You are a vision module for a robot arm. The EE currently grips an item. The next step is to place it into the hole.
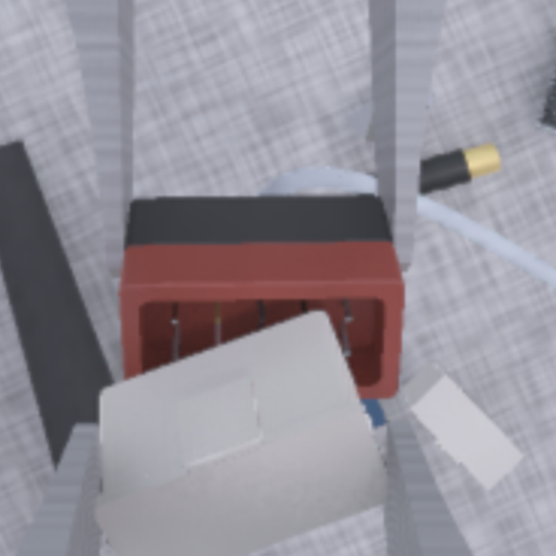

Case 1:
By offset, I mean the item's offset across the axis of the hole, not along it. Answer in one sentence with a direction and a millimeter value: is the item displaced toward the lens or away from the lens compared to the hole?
It is displaced 6 mm away from the lens.
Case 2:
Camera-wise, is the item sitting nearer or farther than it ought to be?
farther
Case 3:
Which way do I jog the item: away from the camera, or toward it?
toward
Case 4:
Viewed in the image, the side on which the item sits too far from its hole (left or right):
Left
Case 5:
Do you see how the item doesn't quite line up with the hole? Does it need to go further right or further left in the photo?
It needs to go further right.
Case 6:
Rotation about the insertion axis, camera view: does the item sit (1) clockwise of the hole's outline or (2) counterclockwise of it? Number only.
2
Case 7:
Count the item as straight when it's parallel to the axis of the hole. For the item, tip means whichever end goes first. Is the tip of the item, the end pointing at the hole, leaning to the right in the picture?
No
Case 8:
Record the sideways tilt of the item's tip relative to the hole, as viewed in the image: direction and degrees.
Left, 5°
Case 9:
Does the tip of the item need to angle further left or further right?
Further right
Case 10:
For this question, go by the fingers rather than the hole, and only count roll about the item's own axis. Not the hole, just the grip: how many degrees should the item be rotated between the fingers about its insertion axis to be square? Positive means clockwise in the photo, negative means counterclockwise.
20°
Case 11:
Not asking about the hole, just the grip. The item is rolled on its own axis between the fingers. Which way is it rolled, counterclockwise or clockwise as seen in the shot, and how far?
Counterclockwise, 20°
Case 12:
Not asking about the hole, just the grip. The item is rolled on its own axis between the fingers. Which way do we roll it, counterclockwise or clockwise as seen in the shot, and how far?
Clockwise, 20°
